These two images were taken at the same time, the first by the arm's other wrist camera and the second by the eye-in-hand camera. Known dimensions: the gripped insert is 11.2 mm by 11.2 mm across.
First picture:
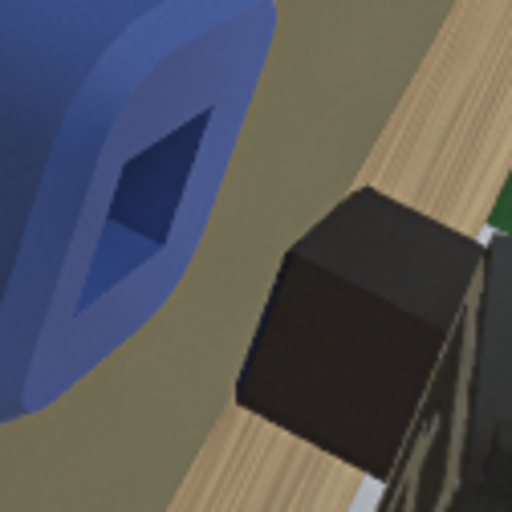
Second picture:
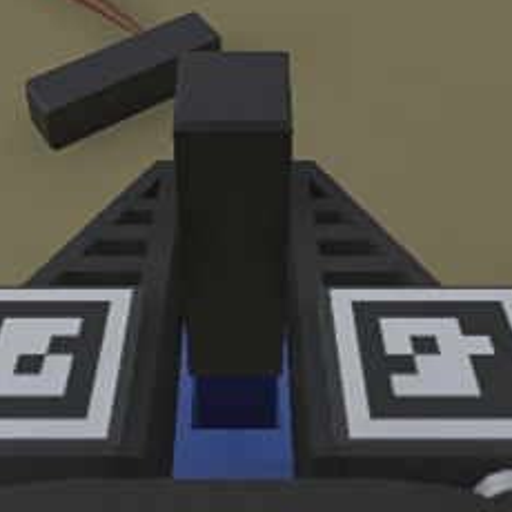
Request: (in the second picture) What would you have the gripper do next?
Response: It's lined up and straight, so slide it straight in.

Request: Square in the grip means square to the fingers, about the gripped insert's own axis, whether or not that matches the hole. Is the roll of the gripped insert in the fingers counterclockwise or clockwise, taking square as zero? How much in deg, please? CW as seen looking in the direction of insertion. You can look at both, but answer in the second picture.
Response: 0°
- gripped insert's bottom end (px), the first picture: (294, 285)
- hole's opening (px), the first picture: (145, 207)
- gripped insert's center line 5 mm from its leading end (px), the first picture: (364, 322)
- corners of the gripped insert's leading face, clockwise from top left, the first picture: (285, 251), (350, 192), (302, 316), (234, 384)
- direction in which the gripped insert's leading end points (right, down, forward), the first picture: [-0.89, -0.43, 0.15]
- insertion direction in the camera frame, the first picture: [-0.89, -0.43, 0.15]
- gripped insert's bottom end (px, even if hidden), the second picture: (235, 337)
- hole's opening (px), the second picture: (236, 386)
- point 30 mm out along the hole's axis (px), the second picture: (234, 237)
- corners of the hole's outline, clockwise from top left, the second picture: (194, 346), (278, 346), (281, 429), (190, 429)
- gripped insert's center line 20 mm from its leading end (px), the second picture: (234, 232)
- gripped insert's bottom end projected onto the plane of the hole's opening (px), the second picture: (236, 386)
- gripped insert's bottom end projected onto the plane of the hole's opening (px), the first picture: (145, 207)
